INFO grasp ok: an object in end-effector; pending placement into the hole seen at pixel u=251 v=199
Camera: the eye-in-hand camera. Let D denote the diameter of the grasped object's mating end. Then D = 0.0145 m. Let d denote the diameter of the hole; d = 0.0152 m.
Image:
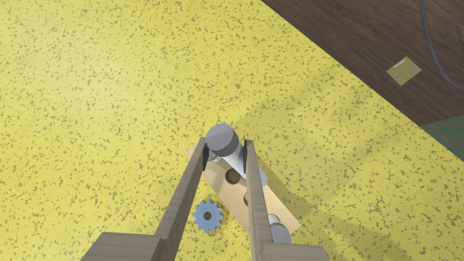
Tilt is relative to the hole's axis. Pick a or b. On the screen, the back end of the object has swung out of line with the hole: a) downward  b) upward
b
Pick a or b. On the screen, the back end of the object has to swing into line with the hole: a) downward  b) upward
a
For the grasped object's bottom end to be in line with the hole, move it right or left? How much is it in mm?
6.7 mm left
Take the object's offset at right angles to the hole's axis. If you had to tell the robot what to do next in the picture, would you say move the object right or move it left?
I'd say move it left.
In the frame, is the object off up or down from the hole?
up
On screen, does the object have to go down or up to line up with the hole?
Down
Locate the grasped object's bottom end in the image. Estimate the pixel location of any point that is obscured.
[259, 180]
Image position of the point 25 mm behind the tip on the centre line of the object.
[250, 170]
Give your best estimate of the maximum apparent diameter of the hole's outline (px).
17
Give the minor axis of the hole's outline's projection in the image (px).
16
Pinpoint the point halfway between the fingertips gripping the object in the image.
[226, 147]
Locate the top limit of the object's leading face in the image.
[260, 173]
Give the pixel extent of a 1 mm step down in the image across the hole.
1.1
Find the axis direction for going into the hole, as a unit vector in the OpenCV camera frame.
[0.08, 0.21, 0.98]
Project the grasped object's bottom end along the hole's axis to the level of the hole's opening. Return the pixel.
[258, 179]
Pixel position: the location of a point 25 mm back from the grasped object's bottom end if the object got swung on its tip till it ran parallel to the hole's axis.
[261, 181]
